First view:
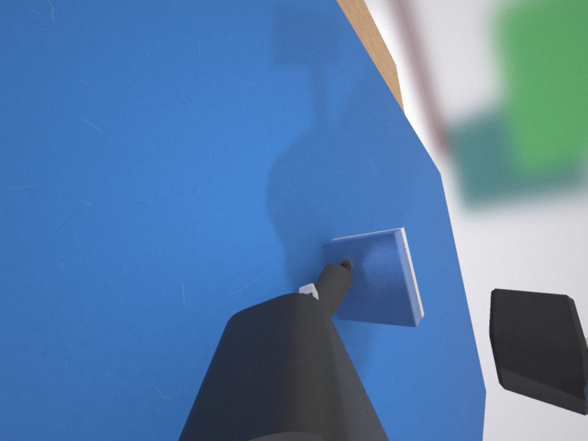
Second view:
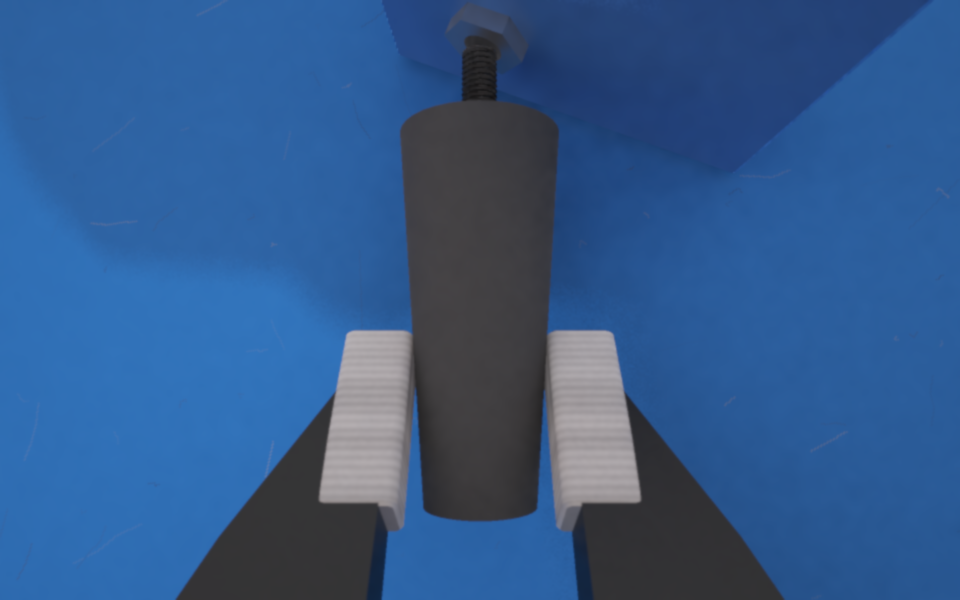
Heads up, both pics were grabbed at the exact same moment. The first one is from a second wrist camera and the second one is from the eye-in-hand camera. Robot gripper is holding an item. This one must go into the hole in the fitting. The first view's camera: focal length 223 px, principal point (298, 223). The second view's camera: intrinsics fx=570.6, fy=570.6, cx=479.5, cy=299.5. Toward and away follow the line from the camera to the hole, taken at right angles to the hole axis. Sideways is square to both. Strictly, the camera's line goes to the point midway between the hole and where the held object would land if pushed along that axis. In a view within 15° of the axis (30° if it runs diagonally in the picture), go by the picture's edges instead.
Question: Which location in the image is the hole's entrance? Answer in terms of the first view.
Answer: (344, 265)
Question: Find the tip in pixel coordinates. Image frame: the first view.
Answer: (344, 265)
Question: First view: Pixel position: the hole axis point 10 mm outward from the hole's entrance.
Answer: (338, 268)
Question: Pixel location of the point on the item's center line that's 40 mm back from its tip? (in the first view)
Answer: (324, 299)
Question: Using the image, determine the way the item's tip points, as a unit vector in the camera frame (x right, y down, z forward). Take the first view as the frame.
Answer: [0.51, -0.47, 0.72]
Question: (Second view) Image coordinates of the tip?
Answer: (479, 53)
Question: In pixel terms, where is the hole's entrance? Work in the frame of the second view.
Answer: (482, 48)
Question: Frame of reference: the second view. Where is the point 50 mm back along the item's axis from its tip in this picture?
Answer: (480, 353)
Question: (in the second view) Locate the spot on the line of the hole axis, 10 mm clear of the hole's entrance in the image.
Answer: (460, 101)
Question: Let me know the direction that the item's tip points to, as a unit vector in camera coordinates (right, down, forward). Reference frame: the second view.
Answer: [0.00, -0.99, 0.12]
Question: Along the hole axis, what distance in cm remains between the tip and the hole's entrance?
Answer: 0.11 cm
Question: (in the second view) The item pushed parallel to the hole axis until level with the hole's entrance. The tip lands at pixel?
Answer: (481, 47)
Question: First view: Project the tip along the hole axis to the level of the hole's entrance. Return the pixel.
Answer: (344, 265)
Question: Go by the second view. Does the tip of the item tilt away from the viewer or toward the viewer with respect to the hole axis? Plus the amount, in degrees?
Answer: Away, 5°
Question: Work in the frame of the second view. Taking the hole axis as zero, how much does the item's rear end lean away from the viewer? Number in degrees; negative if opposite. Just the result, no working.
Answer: -5
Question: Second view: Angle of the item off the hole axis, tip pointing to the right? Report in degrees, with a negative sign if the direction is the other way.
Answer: -21
